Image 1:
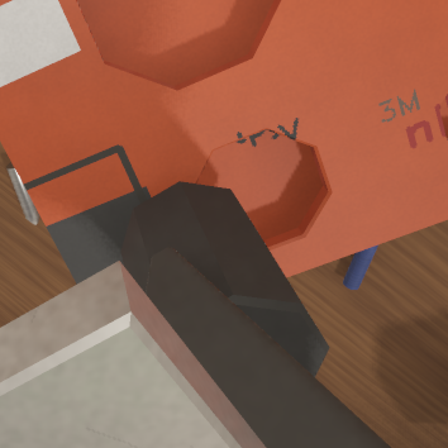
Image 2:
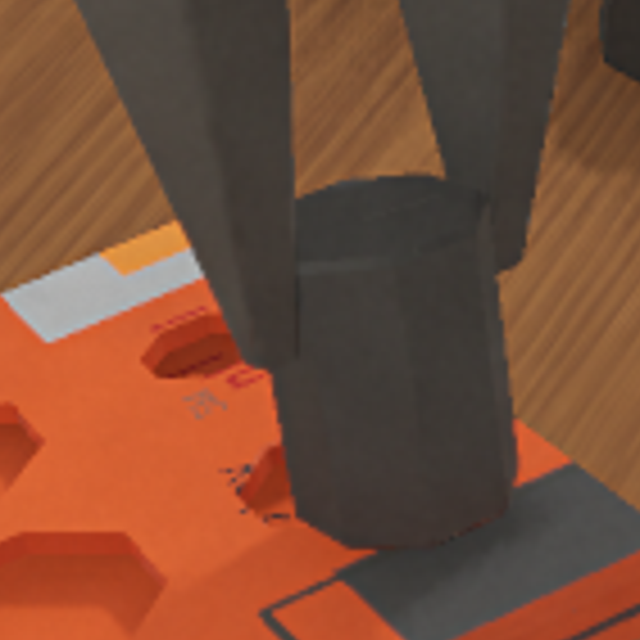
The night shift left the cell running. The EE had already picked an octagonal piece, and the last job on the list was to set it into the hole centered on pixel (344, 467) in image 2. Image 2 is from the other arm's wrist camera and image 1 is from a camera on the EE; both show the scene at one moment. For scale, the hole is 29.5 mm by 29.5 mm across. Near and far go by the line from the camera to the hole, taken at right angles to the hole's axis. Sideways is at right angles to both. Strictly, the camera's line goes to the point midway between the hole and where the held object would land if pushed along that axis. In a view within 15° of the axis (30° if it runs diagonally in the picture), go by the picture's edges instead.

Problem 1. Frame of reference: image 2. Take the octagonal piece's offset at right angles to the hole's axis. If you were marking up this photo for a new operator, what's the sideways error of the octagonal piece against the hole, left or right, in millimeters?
Right, 8 mm
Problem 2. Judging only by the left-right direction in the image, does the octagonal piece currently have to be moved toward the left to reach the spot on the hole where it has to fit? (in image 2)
Yes
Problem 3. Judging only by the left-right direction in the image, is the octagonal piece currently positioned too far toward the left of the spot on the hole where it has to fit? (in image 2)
No
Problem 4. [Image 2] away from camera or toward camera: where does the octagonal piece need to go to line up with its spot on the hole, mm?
away from camera, 18 mm
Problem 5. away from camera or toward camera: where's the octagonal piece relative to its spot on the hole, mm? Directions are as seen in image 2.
toward camera, 18 mm
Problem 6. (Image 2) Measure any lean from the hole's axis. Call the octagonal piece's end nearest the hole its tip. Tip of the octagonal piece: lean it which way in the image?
Right
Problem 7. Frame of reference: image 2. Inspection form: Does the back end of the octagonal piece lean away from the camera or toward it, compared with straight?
The back end leans 3° away from the camera.
